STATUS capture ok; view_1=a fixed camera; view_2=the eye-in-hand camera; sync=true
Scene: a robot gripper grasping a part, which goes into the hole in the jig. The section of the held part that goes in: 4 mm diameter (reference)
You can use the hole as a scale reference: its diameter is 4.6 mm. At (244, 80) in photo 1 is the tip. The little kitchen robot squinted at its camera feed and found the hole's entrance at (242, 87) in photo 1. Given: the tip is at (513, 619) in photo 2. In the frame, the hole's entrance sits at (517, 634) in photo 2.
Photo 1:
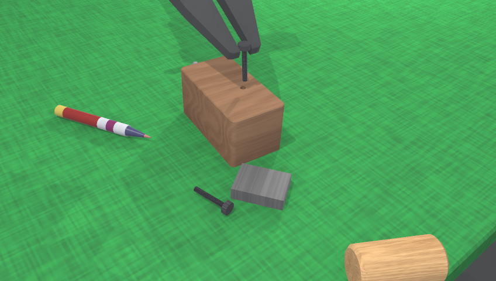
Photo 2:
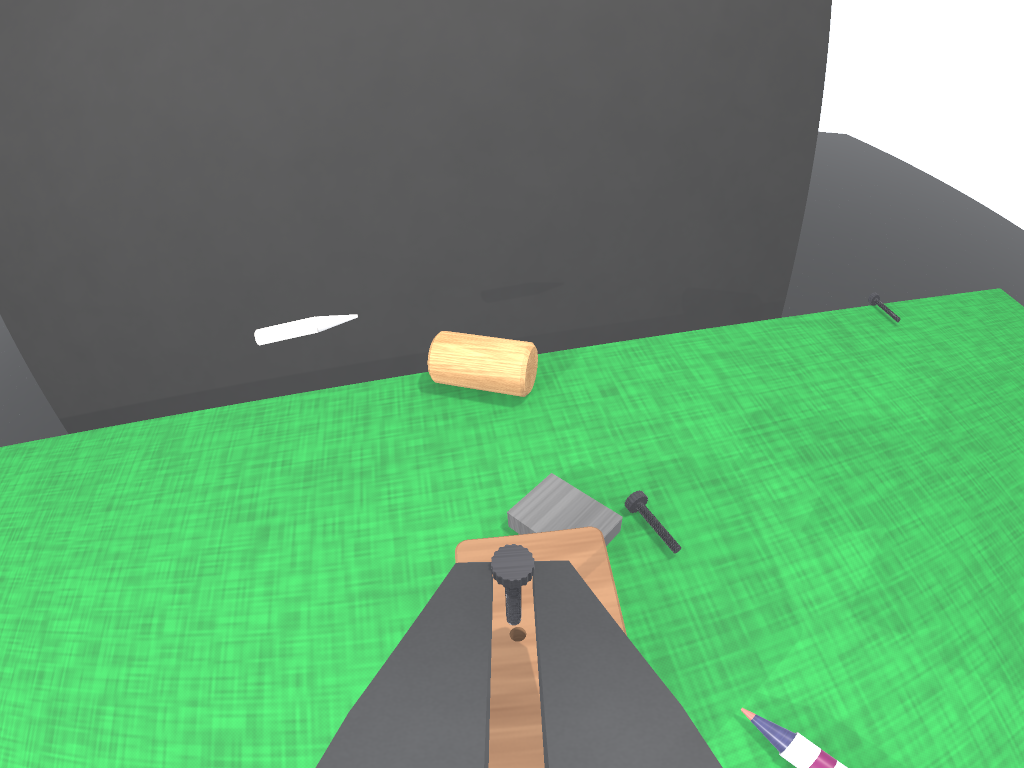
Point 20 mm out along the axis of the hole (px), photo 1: (243, 64)
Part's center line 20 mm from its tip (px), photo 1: (244, 56)
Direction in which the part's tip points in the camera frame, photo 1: [0.01, 0.77, 0.63]
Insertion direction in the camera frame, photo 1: [-0.04, 0.77, 0.64]
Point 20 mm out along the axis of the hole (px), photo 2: (514, 600)
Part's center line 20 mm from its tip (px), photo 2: (513, 584)
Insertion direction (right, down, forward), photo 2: [0.05, 0.77, 0.63]
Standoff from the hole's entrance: 7 mm
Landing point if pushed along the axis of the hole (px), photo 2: (515, 630)
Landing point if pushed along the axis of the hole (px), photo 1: (244, 88)
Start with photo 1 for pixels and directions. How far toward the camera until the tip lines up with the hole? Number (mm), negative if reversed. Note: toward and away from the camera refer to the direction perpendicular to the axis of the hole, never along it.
-1
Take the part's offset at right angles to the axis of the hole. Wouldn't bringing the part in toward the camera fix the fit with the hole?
No
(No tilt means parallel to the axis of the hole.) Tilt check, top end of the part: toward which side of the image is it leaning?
Left
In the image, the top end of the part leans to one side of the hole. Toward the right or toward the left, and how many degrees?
Toward the left, 3°
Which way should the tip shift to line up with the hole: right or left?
Left
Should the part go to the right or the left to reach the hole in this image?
The left
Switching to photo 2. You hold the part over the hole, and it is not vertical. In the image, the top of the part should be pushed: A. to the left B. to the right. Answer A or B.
A
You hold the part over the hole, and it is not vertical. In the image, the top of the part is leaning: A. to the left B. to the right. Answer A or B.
B
